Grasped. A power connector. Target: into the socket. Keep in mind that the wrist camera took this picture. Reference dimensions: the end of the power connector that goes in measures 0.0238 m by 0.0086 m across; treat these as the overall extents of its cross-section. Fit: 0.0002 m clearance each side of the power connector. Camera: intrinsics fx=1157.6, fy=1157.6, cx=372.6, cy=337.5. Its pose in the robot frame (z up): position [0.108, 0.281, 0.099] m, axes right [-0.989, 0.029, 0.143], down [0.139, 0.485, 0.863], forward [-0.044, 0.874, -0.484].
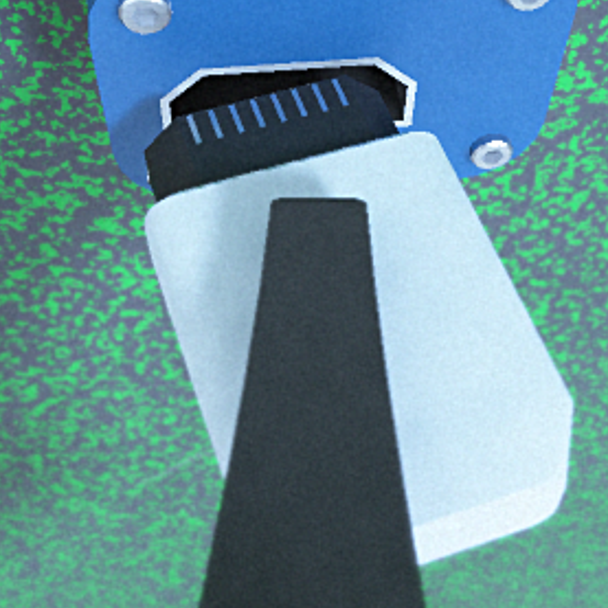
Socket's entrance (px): (289, 99)
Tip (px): (263, 124)
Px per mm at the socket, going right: 9.9
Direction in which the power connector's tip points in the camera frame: [-0.35, -0.81, 0.48]
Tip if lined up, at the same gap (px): (294, 135)
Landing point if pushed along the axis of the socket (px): (258, 88)
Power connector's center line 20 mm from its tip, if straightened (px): (284, 297)
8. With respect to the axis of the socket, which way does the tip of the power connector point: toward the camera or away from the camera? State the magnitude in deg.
1° away
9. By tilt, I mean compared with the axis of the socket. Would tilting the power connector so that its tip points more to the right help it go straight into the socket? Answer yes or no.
yes
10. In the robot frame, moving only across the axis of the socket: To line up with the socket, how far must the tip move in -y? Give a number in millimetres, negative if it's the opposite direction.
-2.3
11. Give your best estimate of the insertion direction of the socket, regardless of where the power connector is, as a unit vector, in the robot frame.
[0.00, 0.00, -1.00]
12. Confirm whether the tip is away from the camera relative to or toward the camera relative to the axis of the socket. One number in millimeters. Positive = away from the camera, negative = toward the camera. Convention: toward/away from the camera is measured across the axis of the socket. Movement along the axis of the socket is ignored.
-2.2
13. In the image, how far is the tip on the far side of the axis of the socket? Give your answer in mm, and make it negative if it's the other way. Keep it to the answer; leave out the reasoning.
-2.2
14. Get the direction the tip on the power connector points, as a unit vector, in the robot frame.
[0.21, 0.02, -0.98]
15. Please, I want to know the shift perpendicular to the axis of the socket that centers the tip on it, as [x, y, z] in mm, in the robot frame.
[-2.9, 2.3, 0.0]
